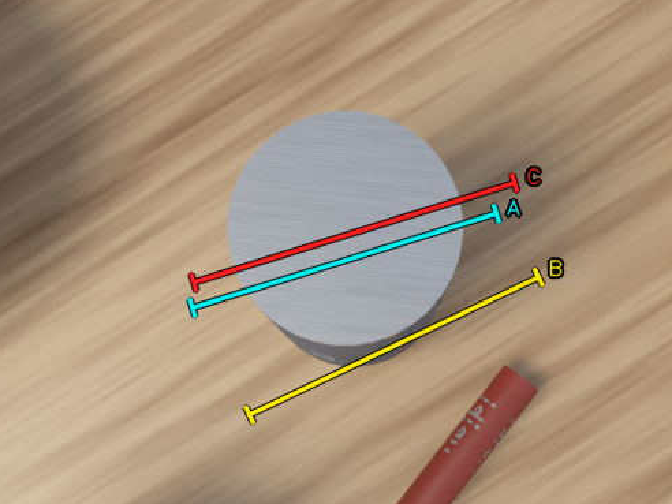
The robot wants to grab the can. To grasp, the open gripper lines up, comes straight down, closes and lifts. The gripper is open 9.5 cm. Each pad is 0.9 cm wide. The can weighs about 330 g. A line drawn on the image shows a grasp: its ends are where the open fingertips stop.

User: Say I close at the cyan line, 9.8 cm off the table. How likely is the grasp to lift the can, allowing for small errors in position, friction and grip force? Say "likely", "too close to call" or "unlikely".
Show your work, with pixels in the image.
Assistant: Open fingertips: [192, 307] and [496, 213]
Way in: clear.
The fingers overlap it by 2.4 cm from their tips.
Width at the pads: 6.5 cm
Once gripped, the pads press on it head-on.
Weight: about 330 g
Center of mass: [350, 257], 0.6 cm horizontally from the middle of where it's gripped
The pads can hold that.
Answer: likely
